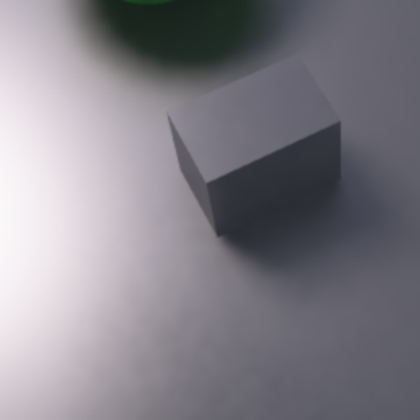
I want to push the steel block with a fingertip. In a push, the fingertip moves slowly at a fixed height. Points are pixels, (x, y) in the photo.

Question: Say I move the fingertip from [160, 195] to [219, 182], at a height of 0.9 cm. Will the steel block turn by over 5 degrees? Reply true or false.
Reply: false
